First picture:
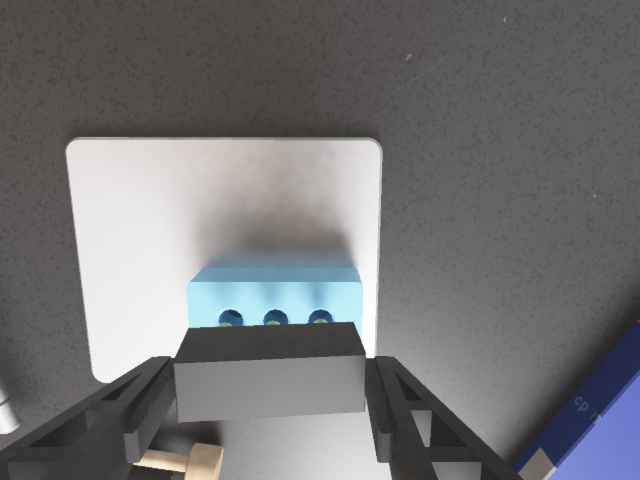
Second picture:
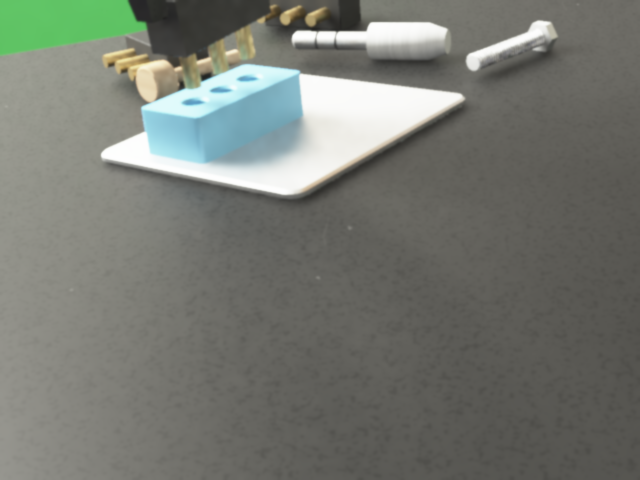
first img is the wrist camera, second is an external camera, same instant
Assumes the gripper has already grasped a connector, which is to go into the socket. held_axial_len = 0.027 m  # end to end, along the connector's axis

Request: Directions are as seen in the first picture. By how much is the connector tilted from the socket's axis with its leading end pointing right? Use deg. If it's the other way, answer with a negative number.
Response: -5.3
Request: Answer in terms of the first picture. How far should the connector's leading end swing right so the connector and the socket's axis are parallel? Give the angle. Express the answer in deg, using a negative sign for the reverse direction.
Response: 5.3
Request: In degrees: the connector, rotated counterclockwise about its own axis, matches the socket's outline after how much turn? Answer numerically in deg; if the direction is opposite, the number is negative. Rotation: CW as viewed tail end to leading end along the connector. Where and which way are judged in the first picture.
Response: -0.1
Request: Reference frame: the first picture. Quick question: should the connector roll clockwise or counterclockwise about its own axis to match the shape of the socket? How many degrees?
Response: clockwise, 0.1 degrees
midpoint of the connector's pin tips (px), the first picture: (273, 329)
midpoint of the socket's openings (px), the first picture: (275, 322)
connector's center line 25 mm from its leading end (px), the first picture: (272, 381)
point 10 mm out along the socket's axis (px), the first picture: (271, 338)
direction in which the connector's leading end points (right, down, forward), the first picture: [-0.09, -0.23, 0.97]
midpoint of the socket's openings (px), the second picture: (222, 89)
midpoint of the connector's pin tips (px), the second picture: (221, 71)
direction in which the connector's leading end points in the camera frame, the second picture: [0.15, 0.87, 0.47]
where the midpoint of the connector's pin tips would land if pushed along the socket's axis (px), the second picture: (223, 89)
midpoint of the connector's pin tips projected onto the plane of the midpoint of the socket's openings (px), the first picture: (275, 321)
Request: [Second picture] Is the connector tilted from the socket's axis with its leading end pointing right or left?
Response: right
